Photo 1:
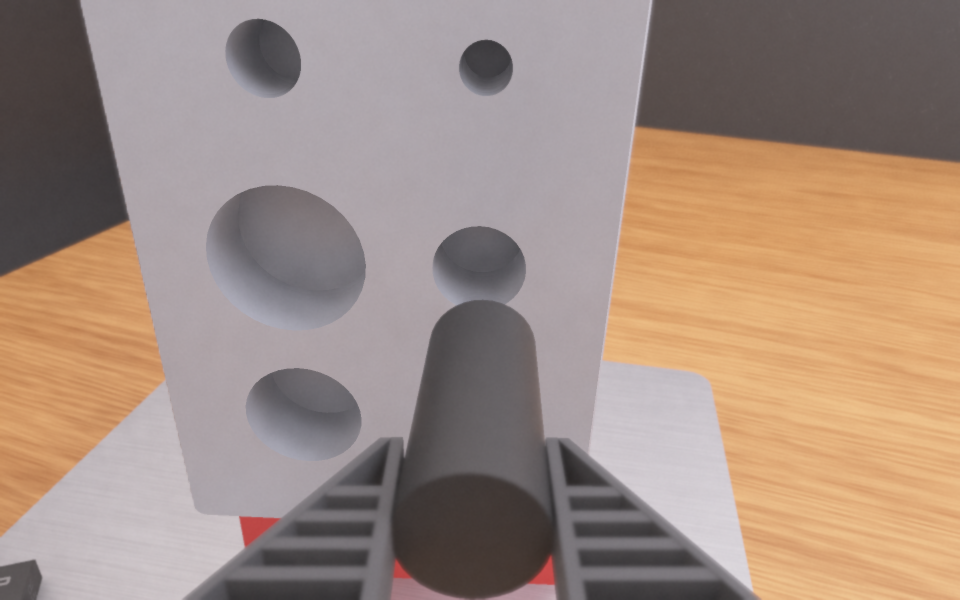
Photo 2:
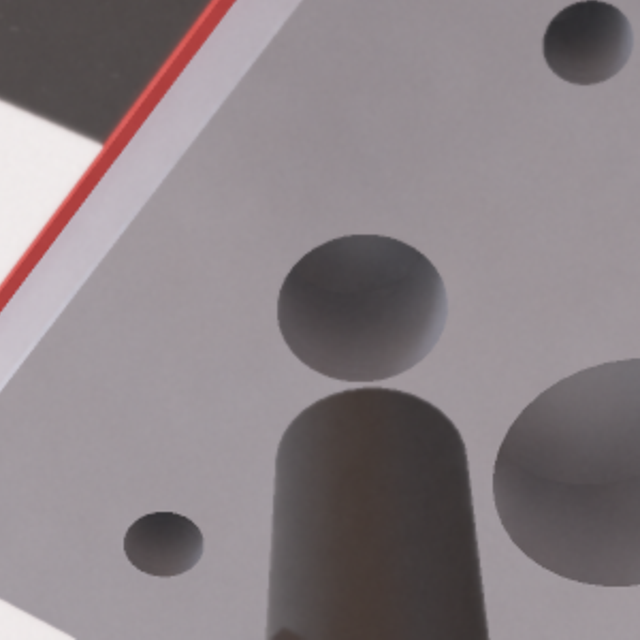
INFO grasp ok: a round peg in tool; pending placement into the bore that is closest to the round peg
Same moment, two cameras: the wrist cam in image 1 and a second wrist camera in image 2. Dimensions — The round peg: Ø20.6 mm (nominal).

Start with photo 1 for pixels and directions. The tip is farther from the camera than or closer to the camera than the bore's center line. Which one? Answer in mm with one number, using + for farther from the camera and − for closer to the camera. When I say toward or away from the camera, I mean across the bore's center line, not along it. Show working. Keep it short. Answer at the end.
Photo 1: tip at (482, 348), bore at (479, 269)
Photo 2: tip at (371, 465), bore at (362, 309)
Let g be the gap along the axis, d the offset away from photo 1's camera, and s the offset to the right in photo 1
s ≈ 1.7 mm
In photo 1 it looks 15.0 mm out along the axis: 0.43 g + 0.9 d - 0.01 s = 15.0
In photo 2 it looks 16.3 mm out along the axis: 0.54 g - 0.62 d - 0.58 s = 16.3
Solving: g = 33.0 mm, d = 0.9 mm
=> 0.9
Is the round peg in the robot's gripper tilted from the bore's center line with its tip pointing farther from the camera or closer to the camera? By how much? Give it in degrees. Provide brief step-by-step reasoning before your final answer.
If it were straight, the round peg would be seen about 32° from end-on
It's seen about 28° from end-on
Its tail end leans 32 - 28 = 4° closer to the camera, so its tip points farther from the camera
=> Farther, 4°
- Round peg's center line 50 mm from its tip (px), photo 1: (471, 537)
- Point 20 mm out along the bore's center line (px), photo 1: (476, 310)
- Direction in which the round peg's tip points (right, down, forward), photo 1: [0.02, -0.41, 0.91]
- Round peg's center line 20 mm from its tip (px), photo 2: (376, 611)
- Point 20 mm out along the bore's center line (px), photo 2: (372, 403)
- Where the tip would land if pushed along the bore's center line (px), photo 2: (355, 298)
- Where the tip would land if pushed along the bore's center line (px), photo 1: (486, 273)
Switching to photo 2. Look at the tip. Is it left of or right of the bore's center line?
Left
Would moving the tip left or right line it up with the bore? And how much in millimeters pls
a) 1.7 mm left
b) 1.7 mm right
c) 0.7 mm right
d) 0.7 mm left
c
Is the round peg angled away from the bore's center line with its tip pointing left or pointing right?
Right
